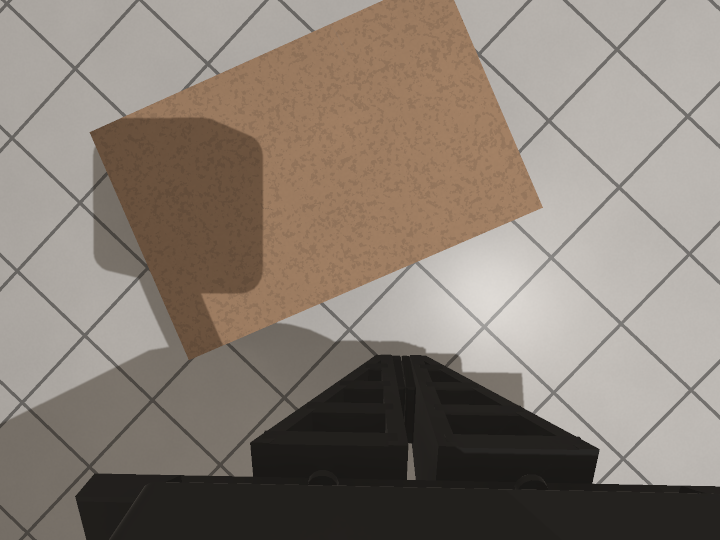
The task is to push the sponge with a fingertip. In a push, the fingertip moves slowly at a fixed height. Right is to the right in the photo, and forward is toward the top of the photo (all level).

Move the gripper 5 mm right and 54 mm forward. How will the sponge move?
It slides, and turns counterclockwise by about 25° (seen from above).
